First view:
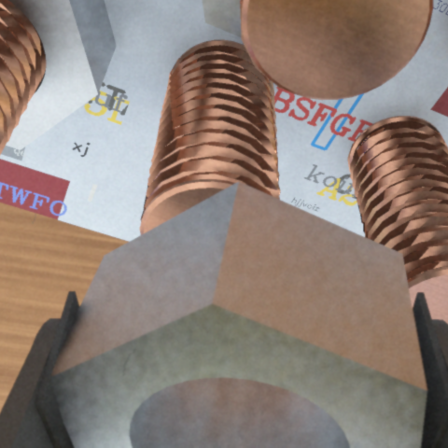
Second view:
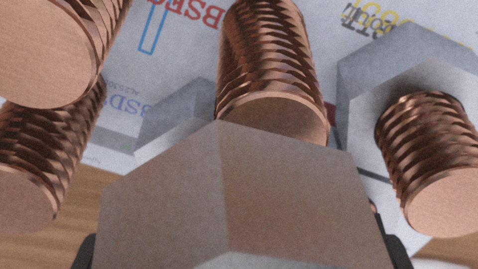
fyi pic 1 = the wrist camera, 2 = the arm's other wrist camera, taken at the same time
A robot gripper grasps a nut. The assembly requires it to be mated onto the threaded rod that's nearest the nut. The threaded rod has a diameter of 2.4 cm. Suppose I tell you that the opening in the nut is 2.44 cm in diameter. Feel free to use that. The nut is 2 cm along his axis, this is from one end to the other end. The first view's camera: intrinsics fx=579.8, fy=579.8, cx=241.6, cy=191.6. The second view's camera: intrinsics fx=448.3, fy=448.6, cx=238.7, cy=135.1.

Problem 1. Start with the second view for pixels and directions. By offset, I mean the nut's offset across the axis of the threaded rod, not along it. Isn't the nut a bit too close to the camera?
No
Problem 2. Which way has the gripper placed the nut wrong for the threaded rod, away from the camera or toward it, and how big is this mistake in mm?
Away from the camera, 1.2 mm.
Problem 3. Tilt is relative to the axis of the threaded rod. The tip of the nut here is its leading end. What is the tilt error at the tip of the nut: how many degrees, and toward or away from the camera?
7° toward the camera
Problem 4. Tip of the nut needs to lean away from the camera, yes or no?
Yes
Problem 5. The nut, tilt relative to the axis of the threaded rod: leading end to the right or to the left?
Left
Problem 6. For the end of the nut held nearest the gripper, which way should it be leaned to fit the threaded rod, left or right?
left
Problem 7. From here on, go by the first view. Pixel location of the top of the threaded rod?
[211, 239]
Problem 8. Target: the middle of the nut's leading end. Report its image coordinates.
[255, 314]
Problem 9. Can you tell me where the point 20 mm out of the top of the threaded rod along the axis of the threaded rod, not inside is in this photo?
[204, 343]
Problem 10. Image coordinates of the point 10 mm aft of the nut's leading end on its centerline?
[247, 373]
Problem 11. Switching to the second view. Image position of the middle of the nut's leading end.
[234, 210]
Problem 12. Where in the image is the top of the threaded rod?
[270, 142]
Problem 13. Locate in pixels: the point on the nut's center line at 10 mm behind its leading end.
[240, 263]
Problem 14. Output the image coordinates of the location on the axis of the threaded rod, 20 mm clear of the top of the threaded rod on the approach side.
[276, 221]
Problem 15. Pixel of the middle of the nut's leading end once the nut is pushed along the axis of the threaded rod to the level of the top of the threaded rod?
[235, 147]
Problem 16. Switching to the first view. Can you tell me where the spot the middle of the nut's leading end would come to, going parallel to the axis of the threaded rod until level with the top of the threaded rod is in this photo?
[254, 232]
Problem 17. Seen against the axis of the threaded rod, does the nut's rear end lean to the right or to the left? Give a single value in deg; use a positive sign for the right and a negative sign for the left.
-6
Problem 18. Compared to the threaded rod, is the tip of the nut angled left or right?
Right.
